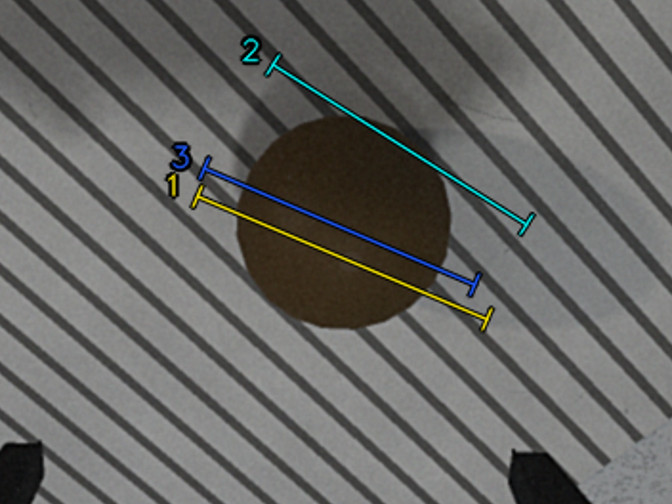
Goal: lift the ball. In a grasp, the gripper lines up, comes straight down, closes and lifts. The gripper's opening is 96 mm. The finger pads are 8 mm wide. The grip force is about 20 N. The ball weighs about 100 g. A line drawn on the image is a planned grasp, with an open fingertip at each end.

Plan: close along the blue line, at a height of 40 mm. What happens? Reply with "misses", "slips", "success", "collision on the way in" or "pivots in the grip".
success
